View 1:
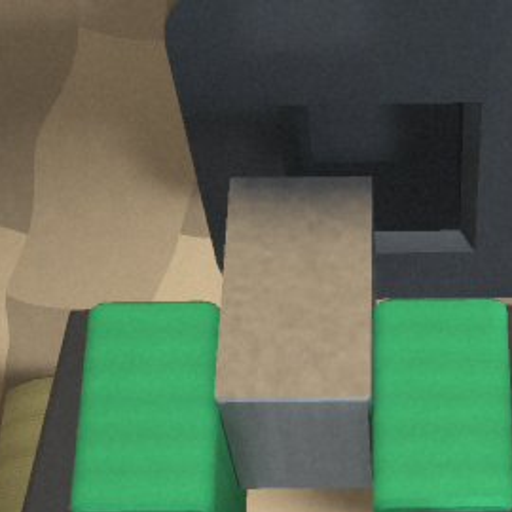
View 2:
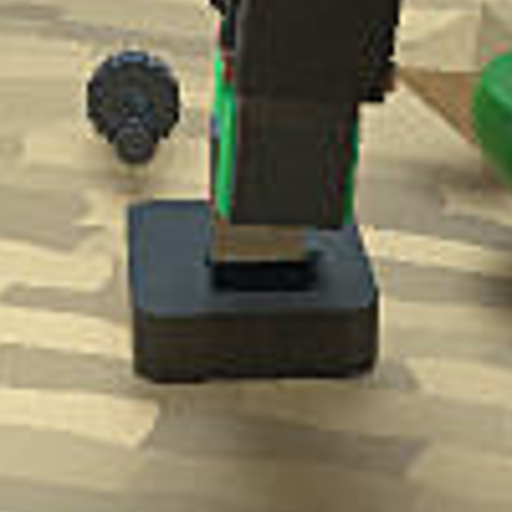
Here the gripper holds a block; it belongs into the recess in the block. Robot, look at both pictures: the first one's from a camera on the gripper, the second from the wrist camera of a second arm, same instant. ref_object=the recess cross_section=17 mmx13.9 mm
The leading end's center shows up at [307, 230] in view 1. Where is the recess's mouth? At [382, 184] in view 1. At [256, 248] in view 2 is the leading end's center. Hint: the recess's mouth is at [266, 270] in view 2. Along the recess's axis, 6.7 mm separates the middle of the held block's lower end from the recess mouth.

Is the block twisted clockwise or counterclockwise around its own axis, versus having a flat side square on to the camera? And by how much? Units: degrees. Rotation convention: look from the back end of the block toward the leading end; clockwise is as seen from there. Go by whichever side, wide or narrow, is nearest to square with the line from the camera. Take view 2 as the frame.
Counterclockwise, 4°
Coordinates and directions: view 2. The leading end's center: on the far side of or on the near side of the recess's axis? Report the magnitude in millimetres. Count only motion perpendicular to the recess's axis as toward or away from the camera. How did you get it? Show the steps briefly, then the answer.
View 2: leading end at [256, 248], recess at [266, 270]
View 1: leading end at [307, 230], recess at [382, 184]
Let g be the gap along the axis, d the offset away from view 2's camera, and s the offset to the right in view 2
s ≈ -1.6 mm
In view 2 it looks 3.6 mm out along the axis: 0.92 g + 0.4 d = 3.6
In view 1 it looks -6.2 mm across the axis (right is positive): 1.0 d - 0.05 s = -6.2
Solving: g = 6.6 mm, d = -6.3 mm
=> Near side, 6.3 mm
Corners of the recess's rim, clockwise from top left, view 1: [294, 117], [464, 114], [460, 242], [310, 244]
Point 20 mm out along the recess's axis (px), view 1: [382, 379]
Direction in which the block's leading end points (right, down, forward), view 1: [-0.01, -0.88, 0.48]
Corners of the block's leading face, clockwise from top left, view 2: [210, 235], [297, 233], [304, 260], [213, 262]
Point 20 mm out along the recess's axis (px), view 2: [266, 155]
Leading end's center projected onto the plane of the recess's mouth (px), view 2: [256, 286]
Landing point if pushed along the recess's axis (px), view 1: [309, 168]
